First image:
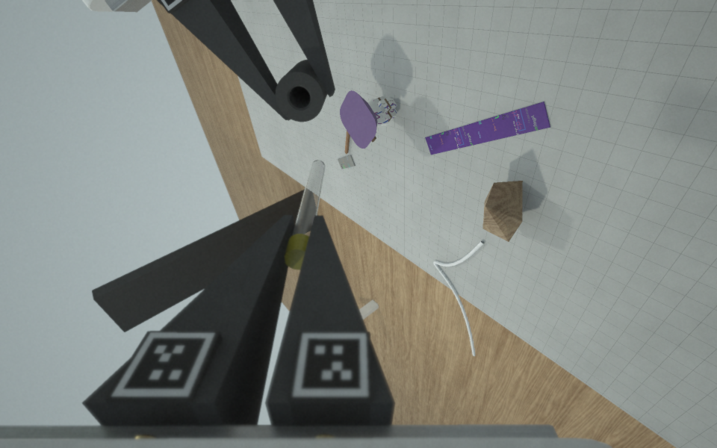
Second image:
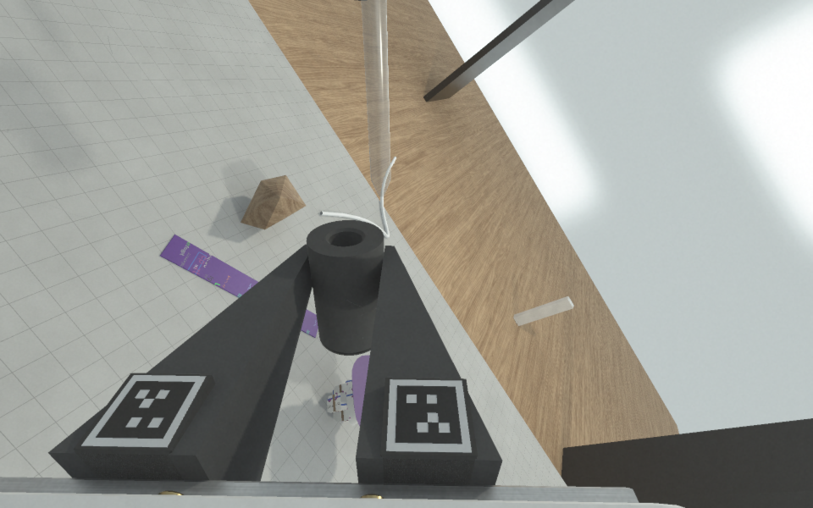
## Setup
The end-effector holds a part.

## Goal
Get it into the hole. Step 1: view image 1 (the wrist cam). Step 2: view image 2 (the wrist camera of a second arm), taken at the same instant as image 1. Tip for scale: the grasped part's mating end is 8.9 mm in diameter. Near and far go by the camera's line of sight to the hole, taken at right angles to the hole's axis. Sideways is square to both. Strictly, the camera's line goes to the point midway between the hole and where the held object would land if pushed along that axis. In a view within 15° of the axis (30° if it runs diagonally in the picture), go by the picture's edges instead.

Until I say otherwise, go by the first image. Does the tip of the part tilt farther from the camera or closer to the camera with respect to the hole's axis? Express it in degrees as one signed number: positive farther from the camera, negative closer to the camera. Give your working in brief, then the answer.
If it were straight, the part would be seen about 25° from end-on
It's seen about 24° from end-on
Its tail end leans 25 - 24 = 1° closer to the camera, so its tip points farther from the camera
Answer: 1

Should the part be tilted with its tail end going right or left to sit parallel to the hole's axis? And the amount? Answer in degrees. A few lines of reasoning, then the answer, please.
Tip at (319, 161)
50 mm back along its center line: (310, 200)
If it were straight, that would be at (308, 200)
The difference has a component of 1.9 px right
At about 1.94 px/mm, that's 1.9 / 1.94 = 1.0 mm
Its tail end leans asin(1.0 / 50) = 1° that way, so its tip points left
Answer: 1° left

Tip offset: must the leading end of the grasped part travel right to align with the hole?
No

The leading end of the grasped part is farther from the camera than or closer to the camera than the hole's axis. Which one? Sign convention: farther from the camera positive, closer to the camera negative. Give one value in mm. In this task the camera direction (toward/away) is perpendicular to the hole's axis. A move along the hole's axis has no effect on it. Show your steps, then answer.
The first image: tip at (319, 161), hole at (299, 97)
The second image: tip at (381, 196), hole at (345, 236)
Let g be the gap along the axis, d the offset away from the first image's camera, and s the offset to the right in the first image
s ≈ 25.3 mm
In the first image it looks 24.3 mm out along the axis: 0.29 g + 0.94 d - 0.2 s = 24.3
In the second image it looks 17.4 mm out along the axis: 0.88 g + 0.2 d + 0.43 s = 17.4
Solving: g = 0.3 mm, d = 31.1 mm
Answer: 31.1

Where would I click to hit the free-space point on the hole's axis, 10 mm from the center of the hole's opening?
(296, 102)

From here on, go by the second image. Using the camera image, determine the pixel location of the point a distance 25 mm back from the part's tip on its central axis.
(379, 140)

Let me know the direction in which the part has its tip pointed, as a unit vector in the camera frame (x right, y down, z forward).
[0.00, 0.86, 0.51]

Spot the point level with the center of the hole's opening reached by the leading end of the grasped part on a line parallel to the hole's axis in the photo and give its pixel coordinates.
(381, 196)

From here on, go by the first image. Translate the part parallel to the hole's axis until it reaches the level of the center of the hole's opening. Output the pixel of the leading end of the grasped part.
(319, 161)
